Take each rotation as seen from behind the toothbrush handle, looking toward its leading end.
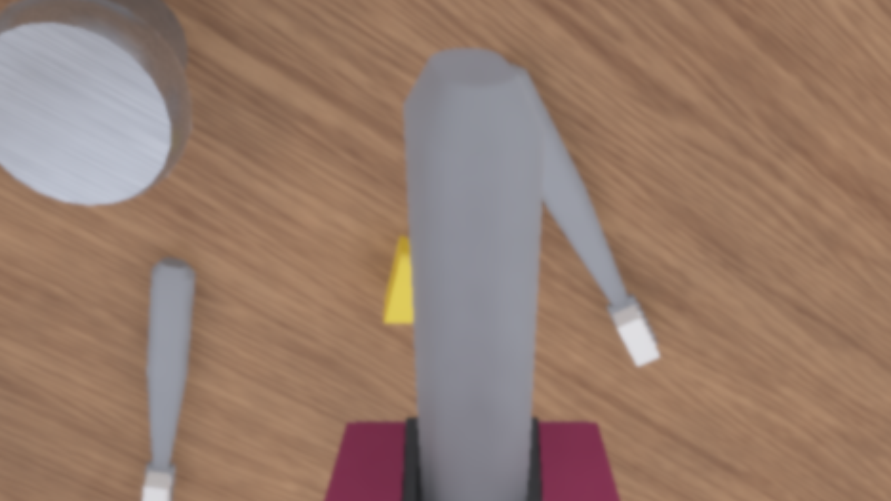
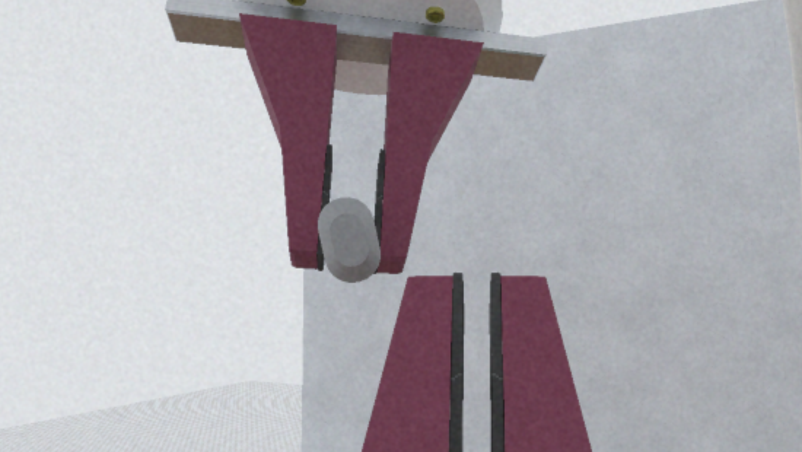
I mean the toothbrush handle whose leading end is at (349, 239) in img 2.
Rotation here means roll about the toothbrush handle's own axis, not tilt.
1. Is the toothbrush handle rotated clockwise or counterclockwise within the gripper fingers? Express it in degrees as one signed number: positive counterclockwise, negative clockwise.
-16.1
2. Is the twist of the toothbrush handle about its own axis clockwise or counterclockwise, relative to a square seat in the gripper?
Clockwise
